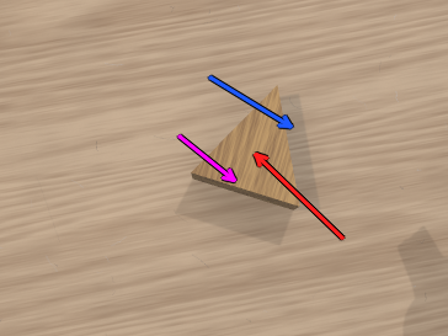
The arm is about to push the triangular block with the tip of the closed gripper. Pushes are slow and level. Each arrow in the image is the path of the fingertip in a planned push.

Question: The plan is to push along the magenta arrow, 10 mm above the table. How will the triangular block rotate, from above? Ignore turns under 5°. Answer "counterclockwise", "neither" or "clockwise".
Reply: counterclockwise

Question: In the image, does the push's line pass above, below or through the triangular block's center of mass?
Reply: Below it

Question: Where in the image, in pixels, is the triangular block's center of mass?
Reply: [254, 158]

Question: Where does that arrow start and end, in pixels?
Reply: From [179, 136] to [234, 180]
